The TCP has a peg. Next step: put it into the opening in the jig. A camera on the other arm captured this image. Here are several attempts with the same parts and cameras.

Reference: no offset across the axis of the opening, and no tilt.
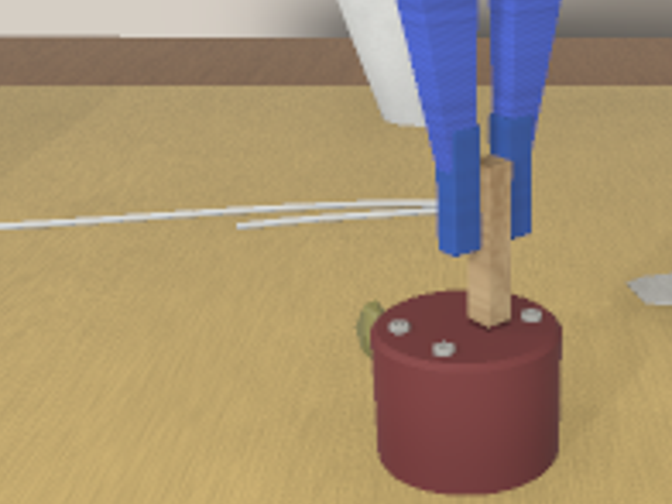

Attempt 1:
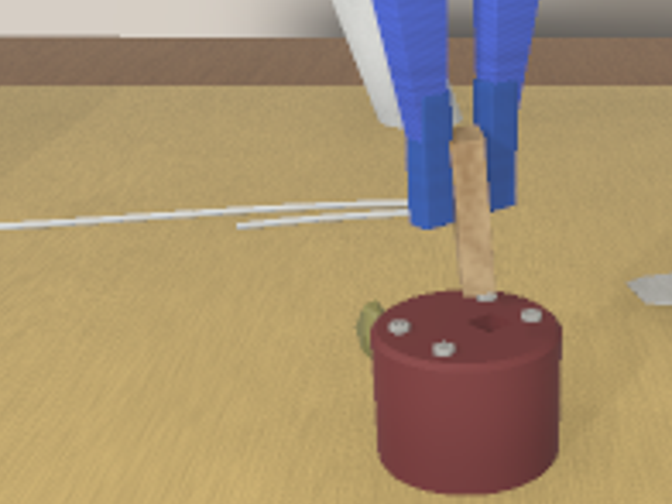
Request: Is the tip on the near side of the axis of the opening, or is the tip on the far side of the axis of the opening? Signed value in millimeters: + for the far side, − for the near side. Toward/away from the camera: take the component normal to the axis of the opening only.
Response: -2.0

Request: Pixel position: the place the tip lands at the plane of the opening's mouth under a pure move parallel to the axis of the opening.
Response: [477, 325]

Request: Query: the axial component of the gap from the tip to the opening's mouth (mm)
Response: 11.0 mm

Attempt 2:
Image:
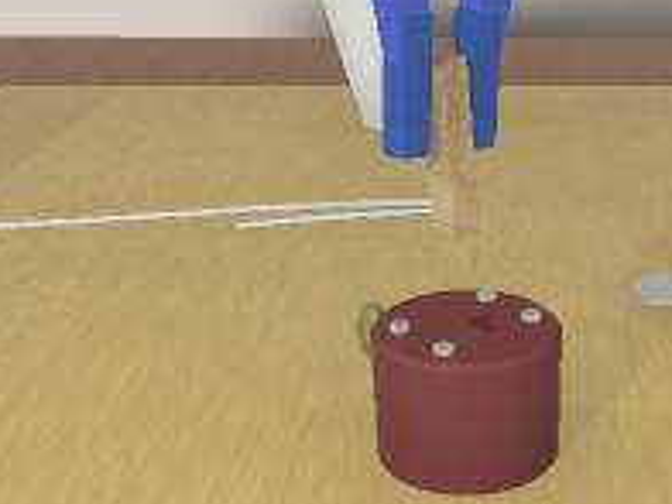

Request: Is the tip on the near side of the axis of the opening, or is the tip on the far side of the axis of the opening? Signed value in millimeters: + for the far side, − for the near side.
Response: -7.2

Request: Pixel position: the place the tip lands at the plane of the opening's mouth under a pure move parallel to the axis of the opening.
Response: [459, 334]

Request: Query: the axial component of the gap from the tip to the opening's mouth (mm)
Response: 27.3 mm

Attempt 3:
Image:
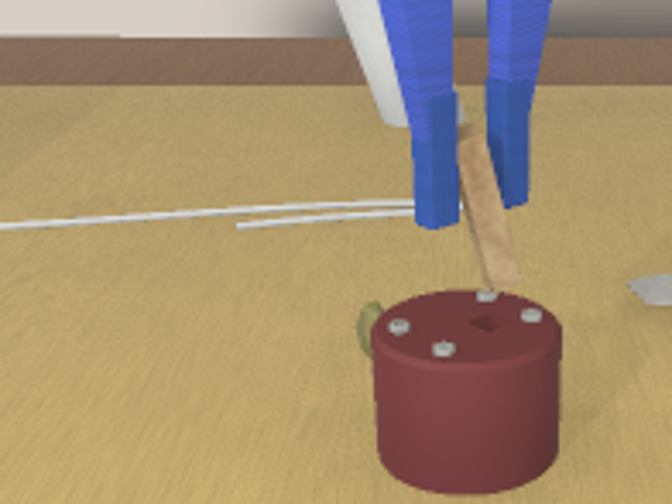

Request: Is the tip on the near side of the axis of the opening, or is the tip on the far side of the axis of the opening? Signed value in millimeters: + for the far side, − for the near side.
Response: 0.2

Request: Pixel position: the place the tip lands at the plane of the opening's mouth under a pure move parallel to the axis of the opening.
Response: [503, 322]

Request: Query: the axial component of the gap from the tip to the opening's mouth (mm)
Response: 11.4 mm

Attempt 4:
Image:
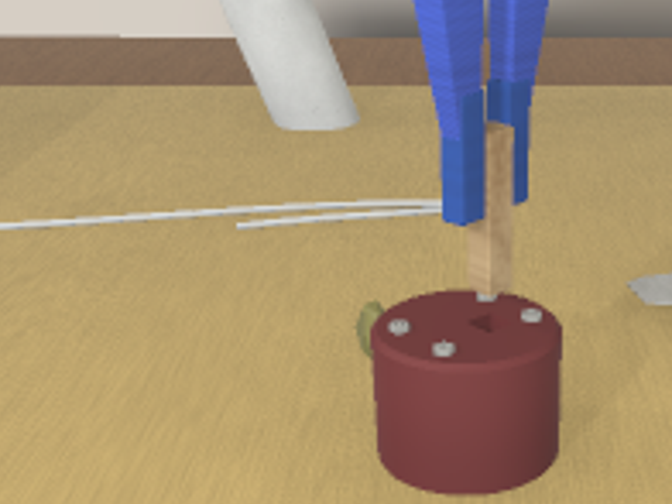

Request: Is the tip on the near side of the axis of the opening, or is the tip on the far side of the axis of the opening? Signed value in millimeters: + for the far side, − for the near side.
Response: 0.3

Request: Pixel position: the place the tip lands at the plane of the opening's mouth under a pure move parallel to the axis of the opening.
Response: [490, 322]

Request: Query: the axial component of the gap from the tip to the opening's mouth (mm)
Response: 9.6 mm

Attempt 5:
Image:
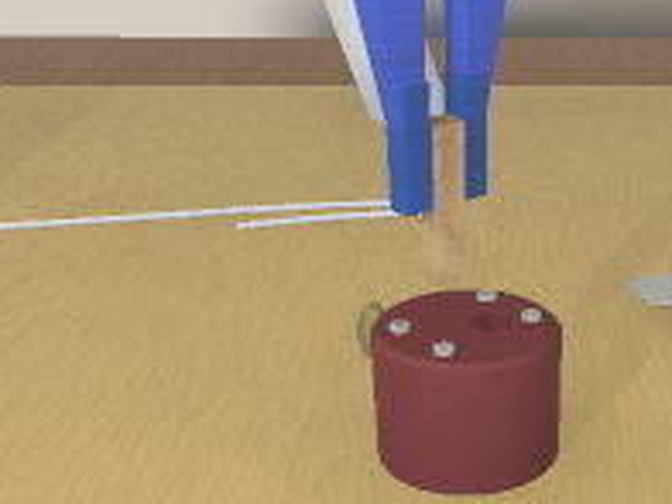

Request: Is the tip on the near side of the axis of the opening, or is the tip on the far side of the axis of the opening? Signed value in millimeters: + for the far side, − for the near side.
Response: 4.3

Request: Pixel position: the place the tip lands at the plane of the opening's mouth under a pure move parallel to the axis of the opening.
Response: [445, 316]

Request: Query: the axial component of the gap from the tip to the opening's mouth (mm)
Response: 10.5 mm
